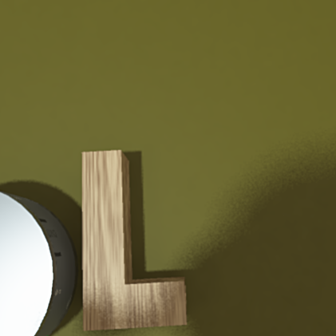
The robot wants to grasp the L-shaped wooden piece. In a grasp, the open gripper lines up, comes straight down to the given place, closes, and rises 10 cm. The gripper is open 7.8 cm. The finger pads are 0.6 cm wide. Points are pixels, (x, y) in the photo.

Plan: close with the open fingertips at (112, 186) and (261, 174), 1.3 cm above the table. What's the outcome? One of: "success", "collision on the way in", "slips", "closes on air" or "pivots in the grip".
collision on the way in
